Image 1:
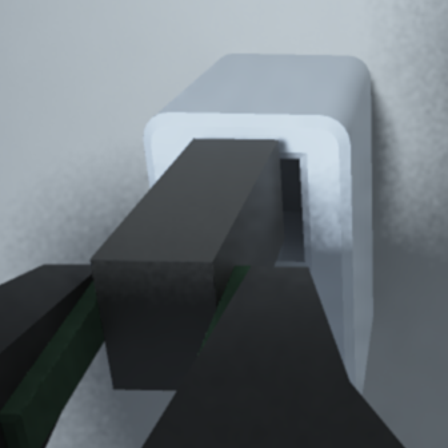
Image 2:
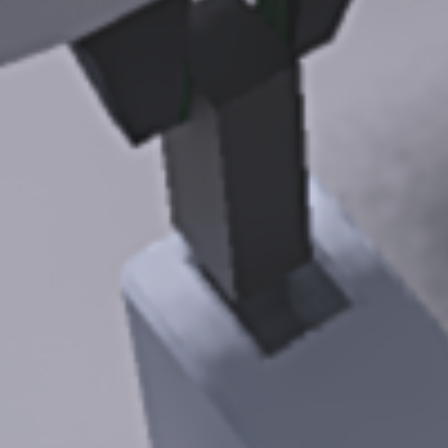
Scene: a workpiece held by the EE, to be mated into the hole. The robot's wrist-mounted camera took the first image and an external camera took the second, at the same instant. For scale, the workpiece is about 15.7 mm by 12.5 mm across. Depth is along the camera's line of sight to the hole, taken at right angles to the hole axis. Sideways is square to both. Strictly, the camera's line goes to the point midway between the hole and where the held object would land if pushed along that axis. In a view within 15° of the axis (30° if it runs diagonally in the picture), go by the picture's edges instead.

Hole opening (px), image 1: (256, 213)
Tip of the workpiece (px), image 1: (240, 189)
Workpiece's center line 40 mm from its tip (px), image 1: (169, 313)
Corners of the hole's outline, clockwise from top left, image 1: (205, 159), (298, 161), (303, 265), (216, 263)
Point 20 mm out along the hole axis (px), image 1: (228, 266)
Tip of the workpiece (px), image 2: (242, 242)
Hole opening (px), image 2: (273, 280)
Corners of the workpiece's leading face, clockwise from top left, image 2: (171, 225), (248, 181), (313, 260), (235, 305)
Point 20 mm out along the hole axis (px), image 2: (265, 196)
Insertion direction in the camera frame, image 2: [-0.01, 0.48, 0.88]
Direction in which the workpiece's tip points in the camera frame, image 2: [-0.02, 0.48, 0.88]
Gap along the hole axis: 4 mm
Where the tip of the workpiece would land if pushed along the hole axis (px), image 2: (244, 258)
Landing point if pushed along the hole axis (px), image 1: (245, 181)
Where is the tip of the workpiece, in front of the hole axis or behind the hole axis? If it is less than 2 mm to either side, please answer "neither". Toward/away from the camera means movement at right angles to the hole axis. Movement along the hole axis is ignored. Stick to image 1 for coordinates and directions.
In front
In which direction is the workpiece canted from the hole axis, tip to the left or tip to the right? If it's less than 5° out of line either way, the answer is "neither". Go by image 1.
neither
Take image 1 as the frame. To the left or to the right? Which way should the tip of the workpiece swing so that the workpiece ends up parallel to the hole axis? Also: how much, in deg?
Right, 0.6°
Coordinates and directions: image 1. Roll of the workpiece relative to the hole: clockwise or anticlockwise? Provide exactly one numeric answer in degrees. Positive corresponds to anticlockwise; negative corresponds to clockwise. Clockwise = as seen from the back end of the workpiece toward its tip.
0.0
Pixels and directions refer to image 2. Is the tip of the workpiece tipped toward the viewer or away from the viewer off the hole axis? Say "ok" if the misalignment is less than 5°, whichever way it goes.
ok
